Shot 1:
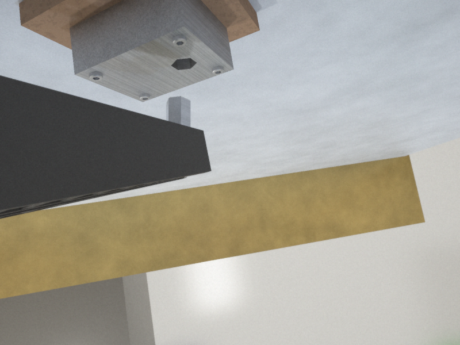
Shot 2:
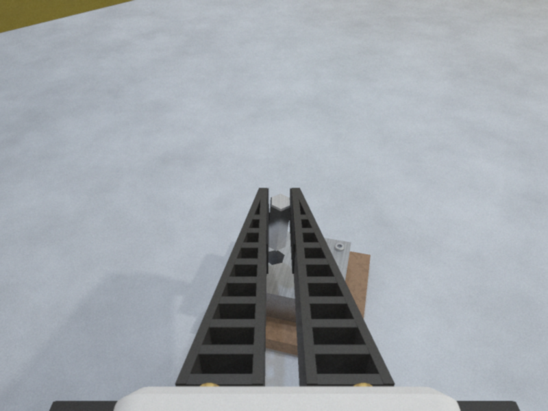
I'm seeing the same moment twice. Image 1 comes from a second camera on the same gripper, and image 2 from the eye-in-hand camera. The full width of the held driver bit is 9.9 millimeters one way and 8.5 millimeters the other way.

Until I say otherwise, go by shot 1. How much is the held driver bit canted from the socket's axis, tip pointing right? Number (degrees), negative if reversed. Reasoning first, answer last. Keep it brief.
Tip at [178, 100]
10 mm back along its center line: [178, 124]
If it were straight, that would be at [182, 124]
The difference has a component of 3.8 px left
At about 2.6 px/mm, that's 3.8 / 2.6 = 1.5 mm
Its back end leans asin(1.5 / 10) = 9° that way, so its tip points right
Final answer: 9
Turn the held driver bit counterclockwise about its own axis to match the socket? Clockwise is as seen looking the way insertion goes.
No
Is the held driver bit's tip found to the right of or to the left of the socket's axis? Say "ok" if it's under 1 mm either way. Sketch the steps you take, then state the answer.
Tip at [178, 100], socket at [184, 64]
Gap along the axis ≈ 16.3 mm
Pushed straight in, it lands at [172, 61]
Its miss has a component of 10.9 px left
Scale that way ≈ 2.49 px/mm
Offset = 10.9 / 2.49 = 4.4 mm
Final answer: Left
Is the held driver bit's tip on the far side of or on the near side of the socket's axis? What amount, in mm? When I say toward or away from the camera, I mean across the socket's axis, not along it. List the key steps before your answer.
Shot 1: tip at [178, 100], socket at [184, 64]
Shot 2: tip at [276, 243], socket at [274, 257]
Let g be the gap along the axis, d the offset away from shot 1's camera, and s the offset to the right in shot 1
s ≈ -4.4 mm
In shot 1 it looks 13.1 mm out along the axis: 0.89 g + 0.45 d + 0.01 s = 13.1
In shot 2 it looks 0.9 mm across the axis (right is positive): 0.7 d - 0.72 s = 0.9
Solving: g = 16.4 mm, d = -3.2 mm
Final answer: Near side, 3.2 mm
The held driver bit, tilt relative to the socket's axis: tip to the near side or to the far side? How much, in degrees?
Far side, 3°
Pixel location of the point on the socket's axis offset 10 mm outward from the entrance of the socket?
[187, 87]
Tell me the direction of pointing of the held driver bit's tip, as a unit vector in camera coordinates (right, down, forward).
[-0.02, -0.98, 0.19]
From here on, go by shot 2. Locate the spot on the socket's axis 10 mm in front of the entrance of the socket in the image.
[274, 243]
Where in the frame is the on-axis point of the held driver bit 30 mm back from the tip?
[280, 201]
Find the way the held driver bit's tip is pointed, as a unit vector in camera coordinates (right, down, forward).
[-0.06, 0.64, 0.77]
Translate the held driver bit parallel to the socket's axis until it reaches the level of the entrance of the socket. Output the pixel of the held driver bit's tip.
[276, 265]
